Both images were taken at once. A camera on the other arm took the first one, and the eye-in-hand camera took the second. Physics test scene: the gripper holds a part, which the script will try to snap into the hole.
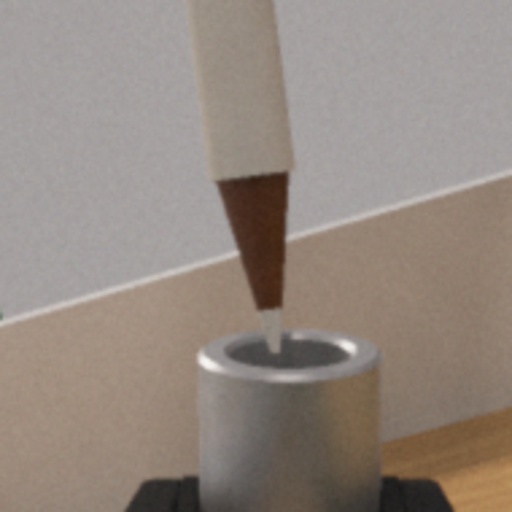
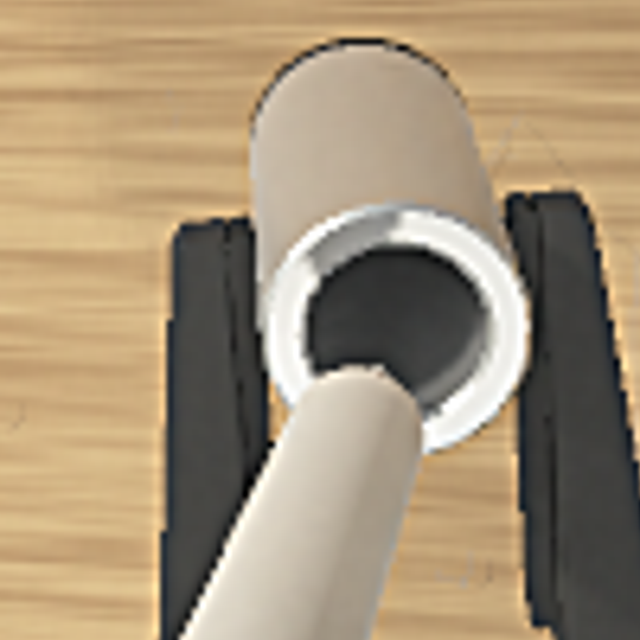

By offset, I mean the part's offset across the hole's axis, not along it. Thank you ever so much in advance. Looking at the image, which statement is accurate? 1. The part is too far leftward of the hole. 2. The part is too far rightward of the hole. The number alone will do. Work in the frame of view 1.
1

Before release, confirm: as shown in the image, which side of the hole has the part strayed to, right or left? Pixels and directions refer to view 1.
Left

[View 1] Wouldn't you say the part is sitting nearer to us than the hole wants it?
Yes

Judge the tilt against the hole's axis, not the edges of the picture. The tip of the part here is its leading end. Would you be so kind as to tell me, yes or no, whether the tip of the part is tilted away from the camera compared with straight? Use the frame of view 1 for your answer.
No
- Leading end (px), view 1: (275, 352)
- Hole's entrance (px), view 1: (290, 350)
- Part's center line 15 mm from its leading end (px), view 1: (252, 174)
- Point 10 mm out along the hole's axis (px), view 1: (290, 234)
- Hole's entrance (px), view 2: (397, 334)
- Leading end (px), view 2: (379, 374)
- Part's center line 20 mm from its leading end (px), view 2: (347, 459)
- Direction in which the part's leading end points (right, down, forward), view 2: [0.16, -0.14, 0.98]
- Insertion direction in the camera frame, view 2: [0.02, -0.27, 0.96]
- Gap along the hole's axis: 0.4 mm
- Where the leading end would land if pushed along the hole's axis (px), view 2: (379, 371)
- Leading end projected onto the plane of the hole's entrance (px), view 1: (275, 357)
